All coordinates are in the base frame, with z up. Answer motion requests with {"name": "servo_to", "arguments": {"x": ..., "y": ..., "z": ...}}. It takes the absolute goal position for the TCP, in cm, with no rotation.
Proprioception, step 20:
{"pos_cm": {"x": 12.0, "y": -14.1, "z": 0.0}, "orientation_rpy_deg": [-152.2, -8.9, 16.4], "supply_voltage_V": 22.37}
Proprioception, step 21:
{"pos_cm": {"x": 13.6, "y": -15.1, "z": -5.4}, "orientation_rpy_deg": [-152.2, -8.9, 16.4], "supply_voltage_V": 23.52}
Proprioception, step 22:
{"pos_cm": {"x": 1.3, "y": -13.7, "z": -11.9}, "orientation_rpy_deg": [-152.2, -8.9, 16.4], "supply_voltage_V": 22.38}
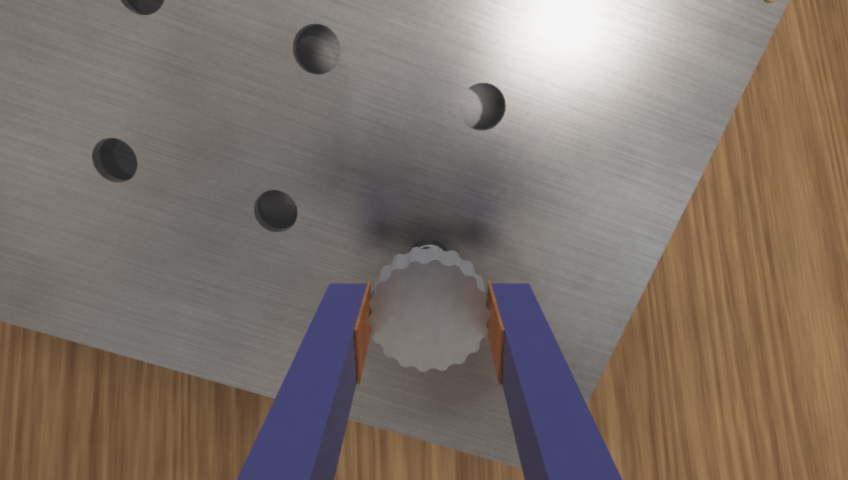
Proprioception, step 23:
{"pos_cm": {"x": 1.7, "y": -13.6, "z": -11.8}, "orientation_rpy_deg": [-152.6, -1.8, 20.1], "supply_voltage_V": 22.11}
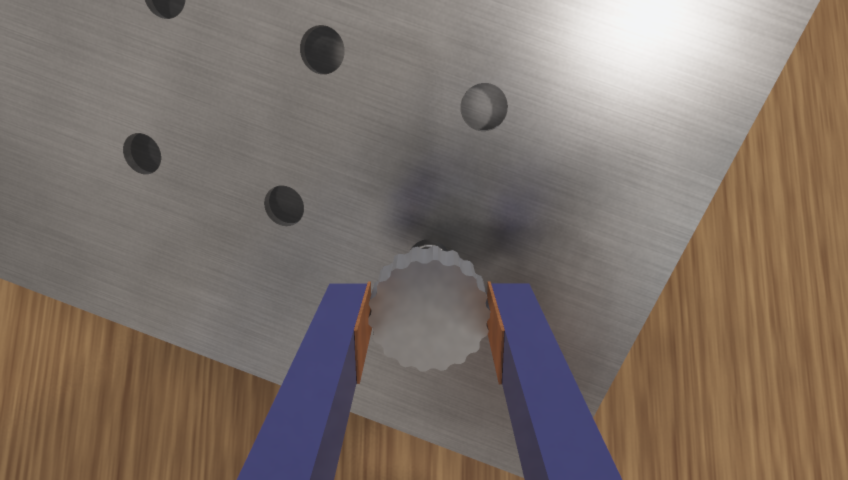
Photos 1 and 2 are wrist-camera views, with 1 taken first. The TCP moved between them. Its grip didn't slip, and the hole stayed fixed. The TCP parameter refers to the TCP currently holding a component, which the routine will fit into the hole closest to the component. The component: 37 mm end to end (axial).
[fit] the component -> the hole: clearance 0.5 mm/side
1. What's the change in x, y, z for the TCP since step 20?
{"x": -10.3, "y": 0.5, "z": -11.8}
